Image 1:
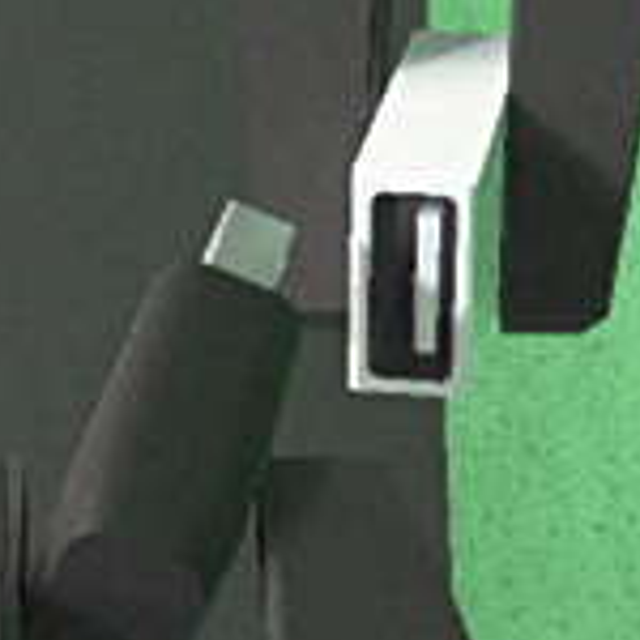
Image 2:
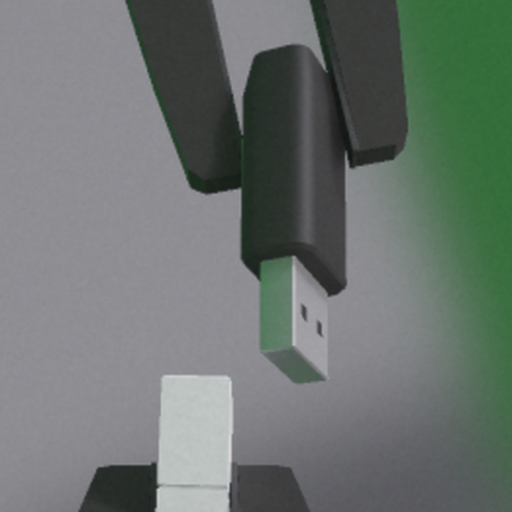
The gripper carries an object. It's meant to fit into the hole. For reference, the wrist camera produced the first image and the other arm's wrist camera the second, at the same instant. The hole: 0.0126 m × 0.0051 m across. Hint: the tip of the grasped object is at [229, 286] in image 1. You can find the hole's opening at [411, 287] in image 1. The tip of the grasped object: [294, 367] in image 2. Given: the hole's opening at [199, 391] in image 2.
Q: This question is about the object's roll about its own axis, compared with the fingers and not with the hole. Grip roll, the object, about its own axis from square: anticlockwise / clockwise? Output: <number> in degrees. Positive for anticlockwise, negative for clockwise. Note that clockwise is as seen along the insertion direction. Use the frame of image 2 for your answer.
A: -22
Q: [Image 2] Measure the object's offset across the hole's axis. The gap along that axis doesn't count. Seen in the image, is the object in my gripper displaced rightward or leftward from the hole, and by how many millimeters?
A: Rightward, 11.5 mm
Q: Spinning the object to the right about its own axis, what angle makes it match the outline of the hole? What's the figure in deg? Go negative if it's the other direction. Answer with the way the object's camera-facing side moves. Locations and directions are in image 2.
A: 23
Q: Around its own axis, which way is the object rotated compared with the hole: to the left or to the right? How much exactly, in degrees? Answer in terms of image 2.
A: left, 23°
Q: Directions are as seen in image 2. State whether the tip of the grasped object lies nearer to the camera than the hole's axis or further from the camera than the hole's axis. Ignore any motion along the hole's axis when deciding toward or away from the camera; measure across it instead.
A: nearer
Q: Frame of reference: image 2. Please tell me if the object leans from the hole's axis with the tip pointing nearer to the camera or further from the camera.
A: nearer
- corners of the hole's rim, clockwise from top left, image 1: [375, 194], [453, 199], [447, 379], [371, 373]
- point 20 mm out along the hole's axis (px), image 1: [368, 414]
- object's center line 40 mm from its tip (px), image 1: [107, 633]
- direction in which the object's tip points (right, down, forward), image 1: [0.17, -0.48, 0.86]
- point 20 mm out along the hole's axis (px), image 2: [204, 235]
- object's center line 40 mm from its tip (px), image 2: [294, 78]
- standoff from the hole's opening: 3.2 mm
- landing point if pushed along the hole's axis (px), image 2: [294, 392]
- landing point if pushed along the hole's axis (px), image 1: [238, 268]
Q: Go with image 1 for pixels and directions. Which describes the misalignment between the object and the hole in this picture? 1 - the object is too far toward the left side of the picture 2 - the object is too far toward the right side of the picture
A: 1
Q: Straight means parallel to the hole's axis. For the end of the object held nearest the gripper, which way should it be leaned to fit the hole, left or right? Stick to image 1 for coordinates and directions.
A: left
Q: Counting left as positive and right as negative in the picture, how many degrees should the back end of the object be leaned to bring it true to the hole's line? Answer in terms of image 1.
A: 3°
